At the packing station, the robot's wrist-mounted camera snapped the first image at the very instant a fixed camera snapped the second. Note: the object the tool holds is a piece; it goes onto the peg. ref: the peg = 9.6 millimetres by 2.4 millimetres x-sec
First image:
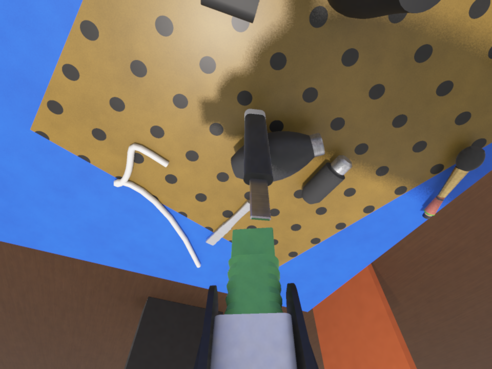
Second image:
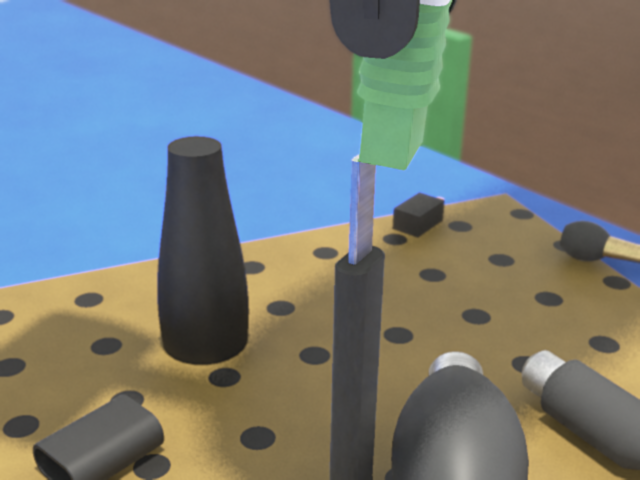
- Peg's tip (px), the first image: (260, 219)
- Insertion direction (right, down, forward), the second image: [-0.01, 0.88, 0.47]
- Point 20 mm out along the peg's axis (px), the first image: (262, 256)
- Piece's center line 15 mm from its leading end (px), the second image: (398, 90)
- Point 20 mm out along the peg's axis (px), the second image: (367, 72)
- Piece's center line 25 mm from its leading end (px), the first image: (254, 287)
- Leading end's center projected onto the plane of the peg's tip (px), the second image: (390, 162)
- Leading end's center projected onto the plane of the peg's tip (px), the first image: (253, 230)

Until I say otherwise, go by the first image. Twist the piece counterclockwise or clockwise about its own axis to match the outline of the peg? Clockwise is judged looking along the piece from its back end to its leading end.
Clockwise

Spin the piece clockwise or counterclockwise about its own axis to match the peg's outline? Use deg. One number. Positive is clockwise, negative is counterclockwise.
13

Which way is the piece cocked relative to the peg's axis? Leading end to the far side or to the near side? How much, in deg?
4 degrees to the near side

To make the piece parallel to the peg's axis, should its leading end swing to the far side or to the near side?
Far side

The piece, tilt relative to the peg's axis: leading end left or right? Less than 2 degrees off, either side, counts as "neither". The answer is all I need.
neither
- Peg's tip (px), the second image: (364, 152)

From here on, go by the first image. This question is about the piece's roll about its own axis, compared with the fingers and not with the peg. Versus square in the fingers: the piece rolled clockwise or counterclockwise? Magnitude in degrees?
6 degrees counterclockwise

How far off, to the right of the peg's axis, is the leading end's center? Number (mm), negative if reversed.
-3.5

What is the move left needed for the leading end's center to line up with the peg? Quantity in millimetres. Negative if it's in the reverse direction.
-3.5
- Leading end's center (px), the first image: (253, 235)
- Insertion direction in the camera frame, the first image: [0.00, -0.63, 0.78]

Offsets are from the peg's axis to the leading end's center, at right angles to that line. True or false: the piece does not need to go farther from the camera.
True
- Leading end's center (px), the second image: (391, 151)
